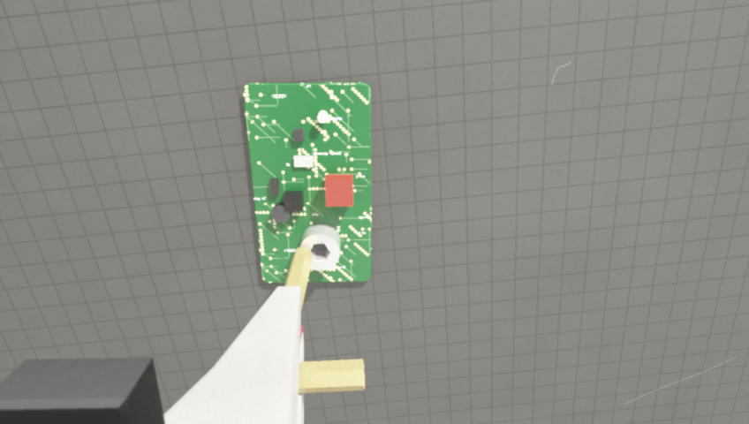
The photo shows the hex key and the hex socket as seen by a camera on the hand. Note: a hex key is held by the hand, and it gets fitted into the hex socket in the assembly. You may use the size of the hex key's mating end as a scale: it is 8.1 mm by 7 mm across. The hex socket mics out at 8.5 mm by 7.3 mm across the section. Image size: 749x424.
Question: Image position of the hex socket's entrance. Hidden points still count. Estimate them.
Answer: [319, 252]
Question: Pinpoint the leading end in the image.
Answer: [303, 254]
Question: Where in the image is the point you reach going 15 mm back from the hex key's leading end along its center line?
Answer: [298, 273]
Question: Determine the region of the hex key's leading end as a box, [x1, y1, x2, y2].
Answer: [295, 248, 311, 261]
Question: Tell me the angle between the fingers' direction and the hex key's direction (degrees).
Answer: 3
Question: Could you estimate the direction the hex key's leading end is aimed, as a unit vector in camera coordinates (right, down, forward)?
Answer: [-0.02, -0.39, 0.92]
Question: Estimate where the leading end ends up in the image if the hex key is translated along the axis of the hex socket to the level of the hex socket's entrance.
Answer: [303, 252]
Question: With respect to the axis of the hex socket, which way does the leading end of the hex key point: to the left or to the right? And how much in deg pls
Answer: 1° right
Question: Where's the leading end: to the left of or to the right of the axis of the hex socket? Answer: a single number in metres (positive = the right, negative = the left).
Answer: -0.006
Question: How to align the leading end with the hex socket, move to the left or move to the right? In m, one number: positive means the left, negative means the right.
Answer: -0.006
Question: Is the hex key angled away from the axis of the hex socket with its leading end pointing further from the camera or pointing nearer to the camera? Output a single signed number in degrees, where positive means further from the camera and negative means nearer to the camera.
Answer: 0
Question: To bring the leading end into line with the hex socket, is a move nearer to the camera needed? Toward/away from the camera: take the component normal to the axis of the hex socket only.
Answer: yes
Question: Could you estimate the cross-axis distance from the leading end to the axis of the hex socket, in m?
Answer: 0.006
